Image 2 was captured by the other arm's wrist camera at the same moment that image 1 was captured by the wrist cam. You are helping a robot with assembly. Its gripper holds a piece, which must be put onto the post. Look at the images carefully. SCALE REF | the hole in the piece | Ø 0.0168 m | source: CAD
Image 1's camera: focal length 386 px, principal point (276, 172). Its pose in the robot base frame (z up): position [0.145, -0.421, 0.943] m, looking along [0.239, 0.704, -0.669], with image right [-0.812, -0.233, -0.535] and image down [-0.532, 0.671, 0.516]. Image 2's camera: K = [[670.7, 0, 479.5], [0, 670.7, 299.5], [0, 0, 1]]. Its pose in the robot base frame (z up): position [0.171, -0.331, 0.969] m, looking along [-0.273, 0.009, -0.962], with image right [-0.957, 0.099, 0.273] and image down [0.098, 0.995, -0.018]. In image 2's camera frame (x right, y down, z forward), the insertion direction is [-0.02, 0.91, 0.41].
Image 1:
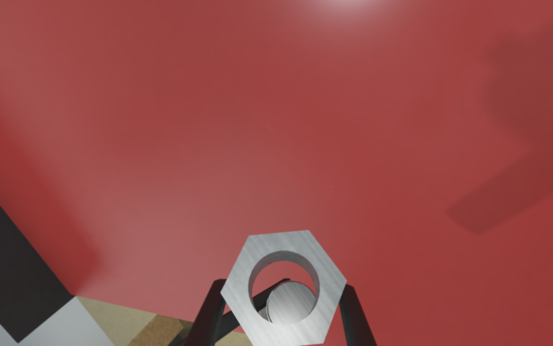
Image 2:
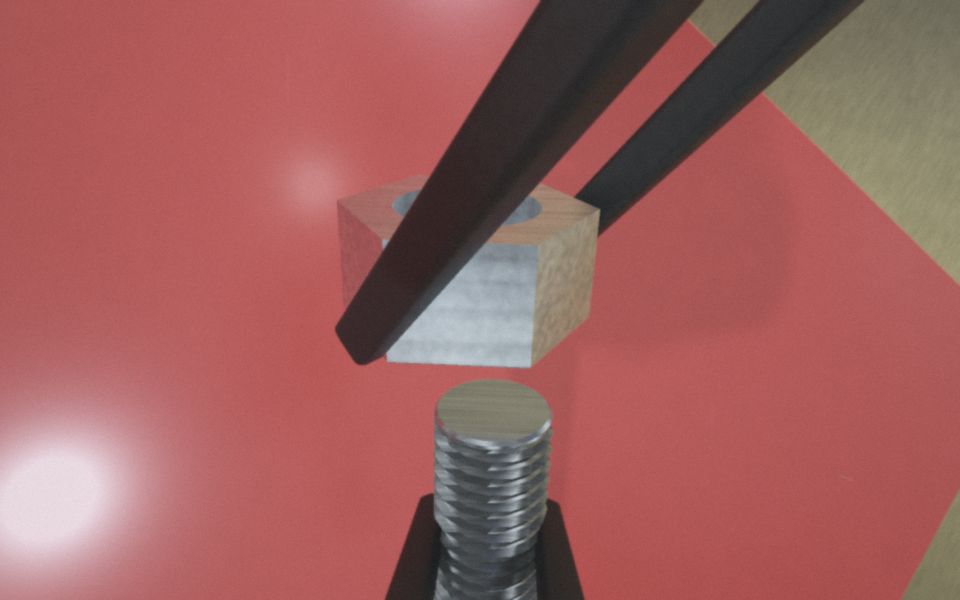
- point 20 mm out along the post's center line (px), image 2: (498, 264)
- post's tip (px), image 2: (493, 408)
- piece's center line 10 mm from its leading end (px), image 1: (283, 288)
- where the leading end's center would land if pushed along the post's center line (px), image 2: (464, 409)
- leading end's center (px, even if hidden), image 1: (283, 292)
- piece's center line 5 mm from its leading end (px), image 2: (466, 275)
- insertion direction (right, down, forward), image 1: [0.01, 0.39, 0.92]
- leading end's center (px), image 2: (465, 314)
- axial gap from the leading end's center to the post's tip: 14 mm
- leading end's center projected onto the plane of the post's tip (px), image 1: (283, 297)
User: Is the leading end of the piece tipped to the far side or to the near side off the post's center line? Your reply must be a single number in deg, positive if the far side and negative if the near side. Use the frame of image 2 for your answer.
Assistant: 0
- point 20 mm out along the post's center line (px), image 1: (295, 301)
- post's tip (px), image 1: (292, 307)
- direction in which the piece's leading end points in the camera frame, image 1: [0.01, 0.39, 0.92]
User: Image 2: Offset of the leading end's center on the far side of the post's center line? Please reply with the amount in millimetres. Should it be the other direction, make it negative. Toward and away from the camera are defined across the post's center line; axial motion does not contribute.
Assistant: -1
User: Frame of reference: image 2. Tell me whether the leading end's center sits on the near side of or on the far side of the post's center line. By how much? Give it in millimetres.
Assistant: 1 mm to the near side
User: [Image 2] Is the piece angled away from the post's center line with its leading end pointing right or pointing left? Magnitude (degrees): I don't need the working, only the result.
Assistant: 0°
